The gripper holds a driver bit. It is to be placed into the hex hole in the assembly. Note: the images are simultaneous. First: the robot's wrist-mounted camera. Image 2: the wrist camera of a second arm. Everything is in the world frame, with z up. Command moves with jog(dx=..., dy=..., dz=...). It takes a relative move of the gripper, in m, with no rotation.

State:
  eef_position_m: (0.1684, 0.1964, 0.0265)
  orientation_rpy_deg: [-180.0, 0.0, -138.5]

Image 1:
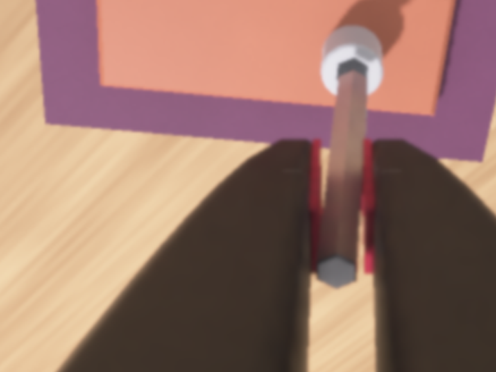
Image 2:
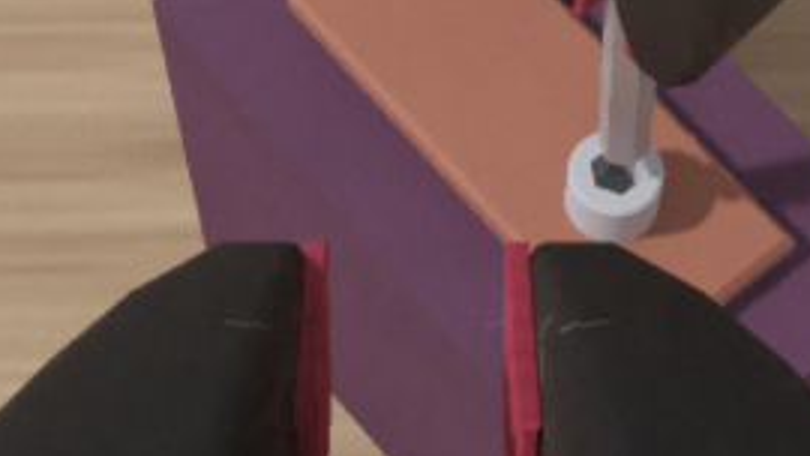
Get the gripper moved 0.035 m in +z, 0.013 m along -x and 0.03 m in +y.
jog(dx=-0.0130, dy=0.0300, dz=0.0350)
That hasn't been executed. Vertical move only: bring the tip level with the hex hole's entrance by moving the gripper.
jog(dx=0.0000, dy=0.0000, dz=-0.0053)
